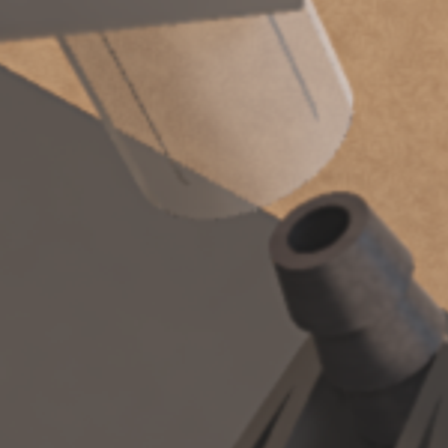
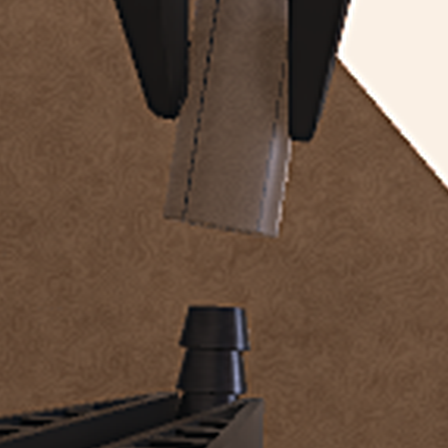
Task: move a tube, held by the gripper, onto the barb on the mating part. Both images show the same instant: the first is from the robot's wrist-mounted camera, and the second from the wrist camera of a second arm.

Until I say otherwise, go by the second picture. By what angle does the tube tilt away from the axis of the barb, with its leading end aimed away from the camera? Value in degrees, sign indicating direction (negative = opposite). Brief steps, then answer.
Leading end at [220, 228]
30 mm back along its center line: [253, 20]
If it were straight, that would be at [235, 20]
The difference has a component of 3.2 px closer to the camera
At about 1.83 px/mm, that's 3.2 / 1.83 = 1.7 mm
Its rear end leans asin(1.7 / 30) = 3° that way, so its leading end points farther from the camera
So: 3
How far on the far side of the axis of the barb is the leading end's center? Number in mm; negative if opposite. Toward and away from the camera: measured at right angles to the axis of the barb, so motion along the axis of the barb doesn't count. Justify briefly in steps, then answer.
The second picture: leading end at [220, 228], barb at [217, 307]
The first picture: leading end at [244, 137], barb at [318, 229]
Let g be the gap along the axis, d the offset away from the second picture's camera, and s the offset to the right in the second picture
s ≈ -0.4 mm
In the second picture it looks 11.2 mm out along the axis: 1.0 g - 0.03 d = 11.2
In the first picture it looks 8.1 mm out along the axis: 0.81 g + 0.52 d - 0.27 s = 8.1
Solving: g = 11.1 mm, d = -2.0 mm
So: -2.0
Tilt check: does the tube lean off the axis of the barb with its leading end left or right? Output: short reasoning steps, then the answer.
Leading end at [220, 228]
30 mm back along its center line: [253, 20]
If it were straight, that would be at [235, 20]
The difference has a component of 17.9 px right
At about 7.21 px/mm, that's 17.9 / 7.21 = 2.5 mm
Its rear end leans asin(2.5 / 30) = 5° that way, so its leading end points left
So: Left
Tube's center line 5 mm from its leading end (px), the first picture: [218, 85]
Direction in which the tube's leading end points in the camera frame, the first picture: [0.38, 0.67, 0.63]
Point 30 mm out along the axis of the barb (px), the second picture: [231, 101]
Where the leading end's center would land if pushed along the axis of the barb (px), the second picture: [215, 306]
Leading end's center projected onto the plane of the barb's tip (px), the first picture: [309, 250]
